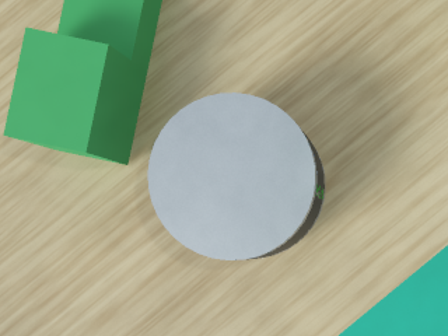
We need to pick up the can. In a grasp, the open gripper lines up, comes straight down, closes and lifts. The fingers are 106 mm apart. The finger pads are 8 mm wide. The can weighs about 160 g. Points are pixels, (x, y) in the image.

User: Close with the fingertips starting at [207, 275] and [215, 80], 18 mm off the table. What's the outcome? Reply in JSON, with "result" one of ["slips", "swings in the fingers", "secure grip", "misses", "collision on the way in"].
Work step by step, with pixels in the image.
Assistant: Way in: clear.
The fingers overlap it by 17 mm from their tips.
Width at the pads: 79 mm
Once gripped, the pads press on it about 15° from head-on.
Weight: about 160 g
Center of mass: [242, 181], 17 mm horizontally from the middle of where it's gripped
The pads can hold that.
Answer: {"result": "secure grip"}
